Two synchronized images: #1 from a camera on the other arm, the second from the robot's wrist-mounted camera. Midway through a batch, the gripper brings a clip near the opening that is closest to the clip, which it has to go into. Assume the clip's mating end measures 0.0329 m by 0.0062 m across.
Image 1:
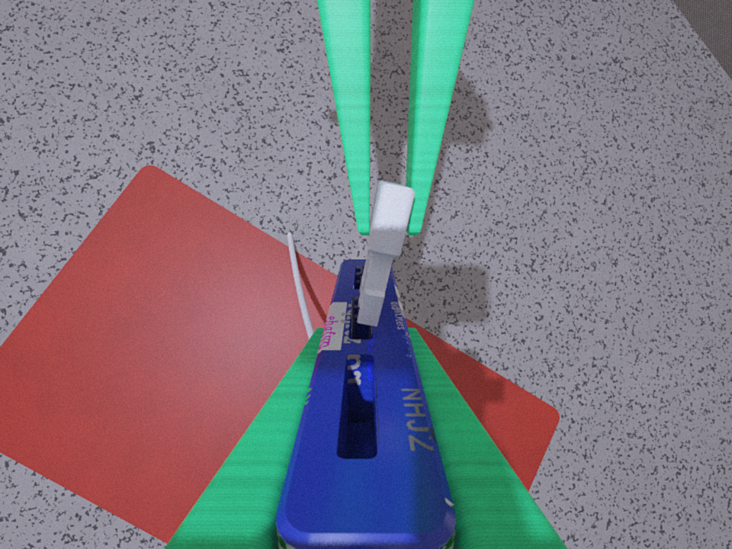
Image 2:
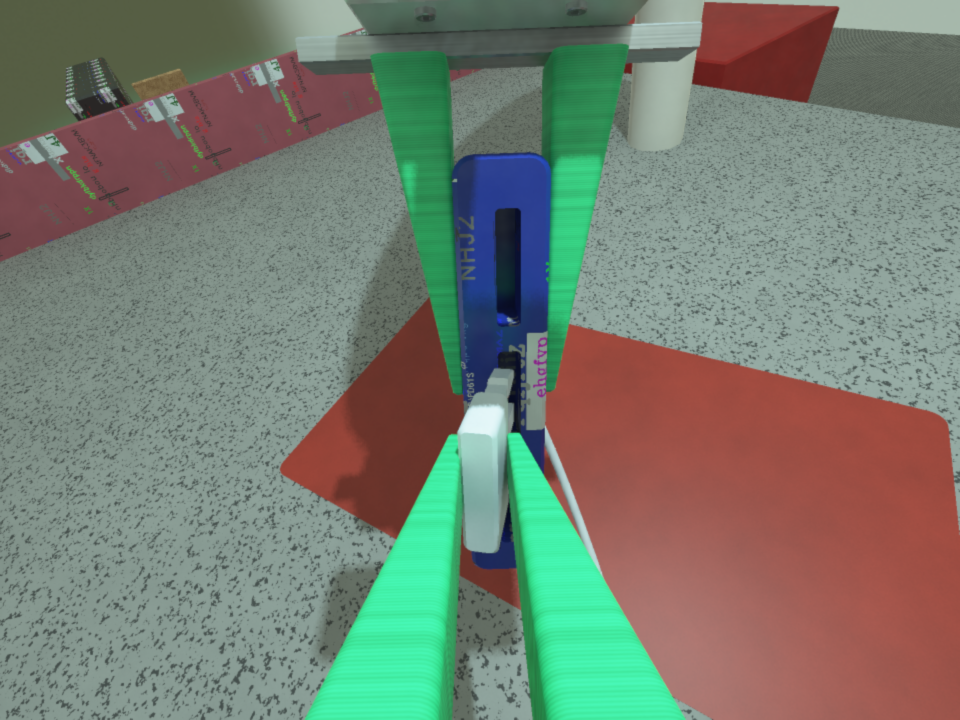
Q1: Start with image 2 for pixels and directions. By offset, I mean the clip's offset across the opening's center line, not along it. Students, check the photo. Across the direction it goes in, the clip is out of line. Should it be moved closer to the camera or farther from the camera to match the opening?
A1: Closer
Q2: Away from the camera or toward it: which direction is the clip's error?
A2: Away from the camera.
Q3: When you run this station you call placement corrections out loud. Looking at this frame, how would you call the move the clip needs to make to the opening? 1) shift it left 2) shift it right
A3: 2
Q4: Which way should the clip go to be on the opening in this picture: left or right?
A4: right
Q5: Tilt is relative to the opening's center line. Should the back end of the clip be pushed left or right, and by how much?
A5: Right, 11.6°
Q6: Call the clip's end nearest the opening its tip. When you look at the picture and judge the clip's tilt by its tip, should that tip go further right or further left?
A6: The tip should go further left.
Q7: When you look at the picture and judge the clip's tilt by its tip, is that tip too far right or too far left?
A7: The tip is too far right.
